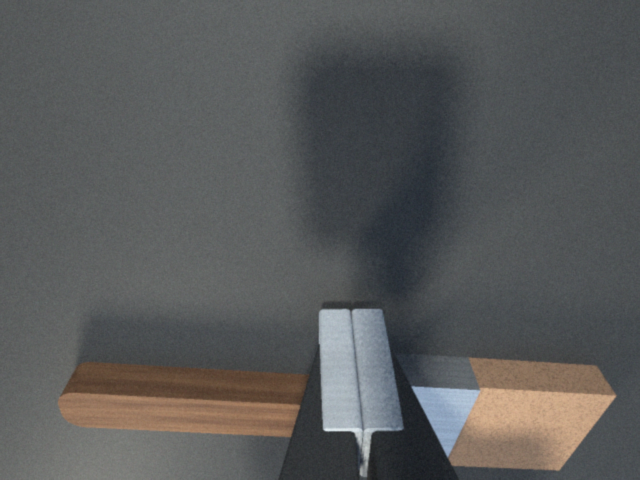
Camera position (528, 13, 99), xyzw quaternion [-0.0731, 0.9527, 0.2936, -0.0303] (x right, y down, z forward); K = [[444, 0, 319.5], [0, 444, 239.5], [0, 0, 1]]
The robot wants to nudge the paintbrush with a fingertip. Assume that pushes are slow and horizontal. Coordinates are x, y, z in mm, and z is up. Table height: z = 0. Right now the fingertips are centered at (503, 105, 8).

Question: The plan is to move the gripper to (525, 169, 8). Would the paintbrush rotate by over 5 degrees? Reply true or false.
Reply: true

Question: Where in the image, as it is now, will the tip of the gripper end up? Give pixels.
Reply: (256, 448)

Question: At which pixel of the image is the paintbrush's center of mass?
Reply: (382, 410)

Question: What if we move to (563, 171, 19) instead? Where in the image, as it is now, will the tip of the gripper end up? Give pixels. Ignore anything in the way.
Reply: (141, 475)
